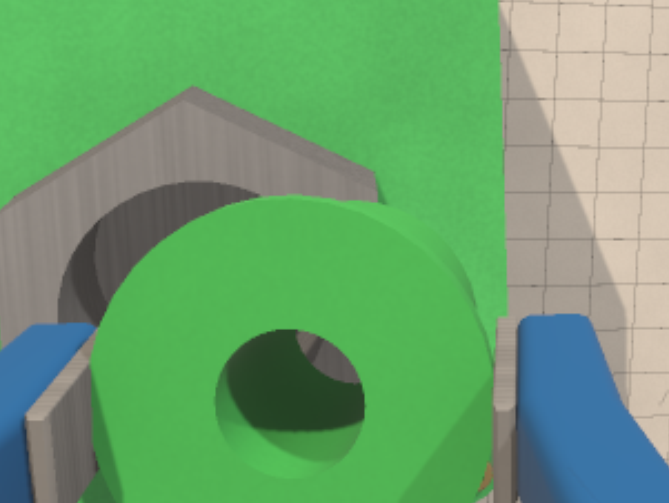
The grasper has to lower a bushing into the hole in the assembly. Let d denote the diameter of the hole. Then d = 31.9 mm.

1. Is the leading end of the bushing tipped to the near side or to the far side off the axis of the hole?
far side

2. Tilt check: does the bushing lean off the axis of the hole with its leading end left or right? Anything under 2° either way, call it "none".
right

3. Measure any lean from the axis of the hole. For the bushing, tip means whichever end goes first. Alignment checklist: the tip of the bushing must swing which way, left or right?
left

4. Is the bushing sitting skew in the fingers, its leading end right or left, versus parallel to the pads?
right

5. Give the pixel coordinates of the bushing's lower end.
(355, 323)

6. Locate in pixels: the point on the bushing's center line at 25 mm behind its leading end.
(295, 396)

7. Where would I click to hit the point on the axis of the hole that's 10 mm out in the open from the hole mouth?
(187, 338)

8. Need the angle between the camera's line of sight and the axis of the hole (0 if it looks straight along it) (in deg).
20°

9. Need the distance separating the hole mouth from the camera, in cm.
15.3 cm

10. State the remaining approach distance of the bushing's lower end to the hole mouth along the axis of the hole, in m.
0.0079 m

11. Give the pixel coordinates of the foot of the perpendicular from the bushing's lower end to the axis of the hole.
(189, 331)

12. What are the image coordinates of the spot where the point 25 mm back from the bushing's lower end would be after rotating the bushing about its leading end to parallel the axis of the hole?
(362, 412)

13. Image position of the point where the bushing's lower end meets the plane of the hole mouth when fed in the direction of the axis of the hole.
(353, 301)
